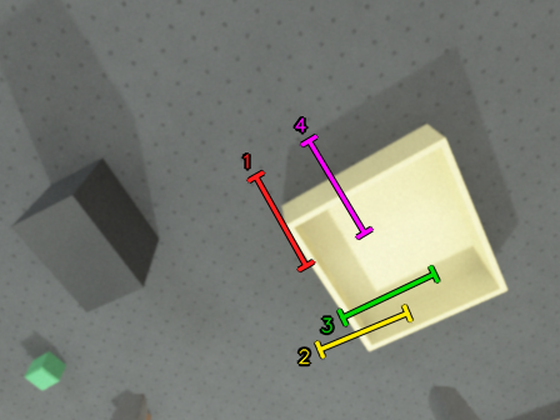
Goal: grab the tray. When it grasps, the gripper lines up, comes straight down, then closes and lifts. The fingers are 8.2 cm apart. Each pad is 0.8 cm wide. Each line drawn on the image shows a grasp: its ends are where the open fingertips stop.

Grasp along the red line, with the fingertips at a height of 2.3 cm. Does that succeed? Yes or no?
No
